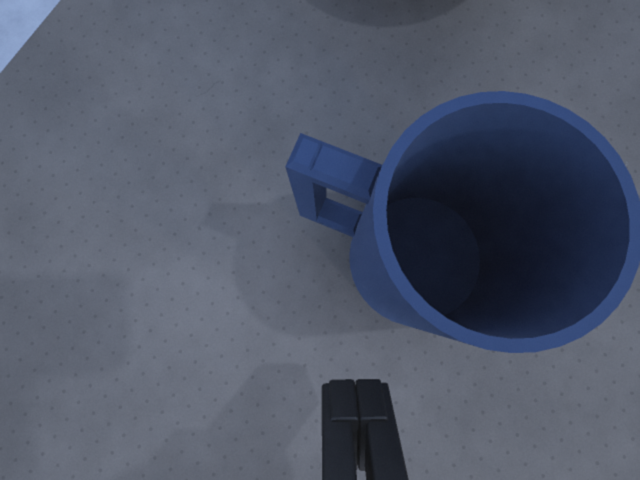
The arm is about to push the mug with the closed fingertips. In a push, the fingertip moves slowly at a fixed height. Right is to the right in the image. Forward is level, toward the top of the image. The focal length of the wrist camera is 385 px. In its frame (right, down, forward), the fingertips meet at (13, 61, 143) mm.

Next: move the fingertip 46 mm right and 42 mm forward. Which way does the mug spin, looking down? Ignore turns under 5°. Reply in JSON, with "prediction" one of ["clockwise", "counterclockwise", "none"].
{"prediction": "counterclockwise"}

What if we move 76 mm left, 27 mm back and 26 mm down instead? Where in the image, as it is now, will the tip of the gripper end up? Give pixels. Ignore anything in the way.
(175, 453)

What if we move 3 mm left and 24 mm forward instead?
(346, 337)

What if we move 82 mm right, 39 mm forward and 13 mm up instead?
(589, 299)
